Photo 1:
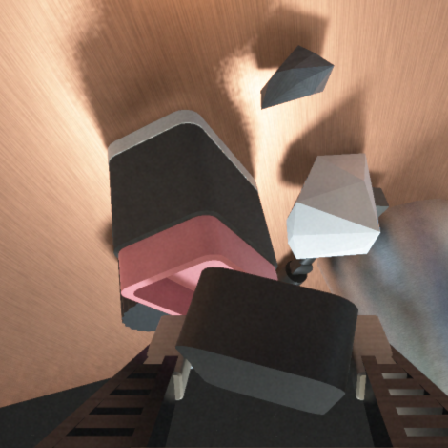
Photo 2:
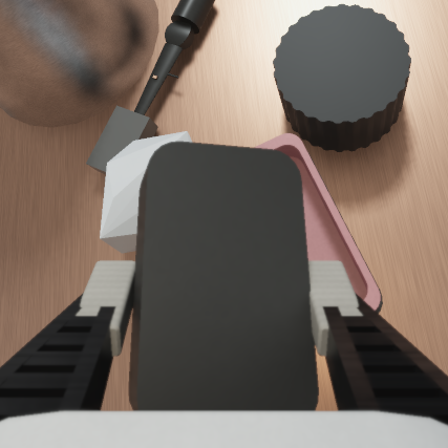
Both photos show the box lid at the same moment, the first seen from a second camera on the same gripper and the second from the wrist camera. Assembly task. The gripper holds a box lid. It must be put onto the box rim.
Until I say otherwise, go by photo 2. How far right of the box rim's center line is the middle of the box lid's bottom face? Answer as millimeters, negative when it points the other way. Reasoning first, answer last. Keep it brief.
Leading end at (210, 284), box rim at (284, 233)
Gap along the axis ≈ 15.1 mm
Pushed straight on, it lands at (224, 289)
Its miss has a component of 62.0 px left
Scale that way ≈ 3.76 px/mm
Offset = 62.0 / 3.76 = 16.5 mm
Final answer: -16.5
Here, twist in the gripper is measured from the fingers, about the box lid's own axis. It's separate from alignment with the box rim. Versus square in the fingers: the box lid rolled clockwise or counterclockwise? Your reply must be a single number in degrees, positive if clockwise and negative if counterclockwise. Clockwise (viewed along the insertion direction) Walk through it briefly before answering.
Across its leading end, its midline runs from (209, 169) to (210, 424)
Square in the fingers, that would run from (210, 170) to (209, 424)
So it's rolled about 1° counterclockwise
Final answer: -1
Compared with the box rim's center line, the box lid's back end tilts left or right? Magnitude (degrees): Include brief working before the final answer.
Leading end at (210, 284)
10 mm back along its center line: (220, 278)
If it were straight, that would be at (198, 280)
The difference has a component of 20.8 px right
At about 4.47 px/mm, that's 20.8 / 4.47 = 4.7 mm
Its back end leans asin(4.7 / 10) = 28° that way, so its leading end points left
Final answer: right, 28°
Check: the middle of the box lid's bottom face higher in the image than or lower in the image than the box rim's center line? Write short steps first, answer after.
Leading end at (210, 284), box rim at (284, 233)
Gap along the axis ≈ 15.1 mm
Pushed straight on, it lands at (224, 289)
Its miss has a component of 54.2 px down in the image
Scale that way ≈ 3.89 px/mm
Offset = 54.2 / 3.89 = 13.9 mm
Final answer: lower
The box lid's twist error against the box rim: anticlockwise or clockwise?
The twist error is clockwise.
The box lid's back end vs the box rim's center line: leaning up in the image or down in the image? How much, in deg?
up, 2°
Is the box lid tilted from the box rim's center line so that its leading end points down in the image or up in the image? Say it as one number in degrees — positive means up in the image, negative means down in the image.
-2
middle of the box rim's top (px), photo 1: (212, 297)
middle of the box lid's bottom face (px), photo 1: (278, 318)
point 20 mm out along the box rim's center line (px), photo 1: (223, 364)
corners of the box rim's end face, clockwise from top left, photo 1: (113, 292), (216, 250), (286, 300), (209, 329)
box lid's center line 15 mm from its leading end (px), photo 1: (263, 377)
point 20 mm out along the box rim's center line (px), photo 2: (274, 218)
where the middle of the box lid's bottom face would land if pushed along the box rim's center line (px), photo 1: (265, 266)
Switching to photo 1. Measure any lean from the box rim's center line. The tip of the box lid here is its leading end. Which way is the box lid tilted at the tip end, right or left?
Right
